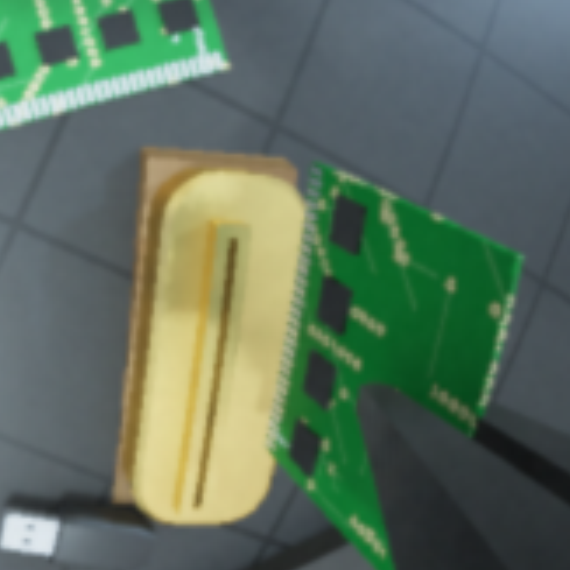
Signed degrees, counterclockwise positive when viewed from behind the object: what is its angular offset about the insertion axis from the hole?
+3
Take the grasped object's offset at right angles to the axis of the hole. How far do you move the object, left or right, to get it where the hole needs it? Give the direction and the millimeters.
10.0 mm left
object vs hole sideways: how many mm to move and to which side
10.0 mm, left
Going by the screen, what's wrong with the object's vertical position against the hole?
It's high
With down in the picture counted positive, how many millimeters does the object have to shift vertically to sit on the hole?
16.6 mm
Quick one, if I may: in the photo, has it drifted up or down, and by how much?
Up, 16.6 mm
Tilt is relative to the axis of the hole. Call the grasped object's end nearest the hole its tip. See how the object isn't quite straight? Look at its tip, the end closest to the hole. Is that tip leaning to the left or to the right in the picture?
Left
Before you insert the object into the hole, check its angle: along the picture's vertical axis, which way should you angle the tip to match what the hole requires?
Down
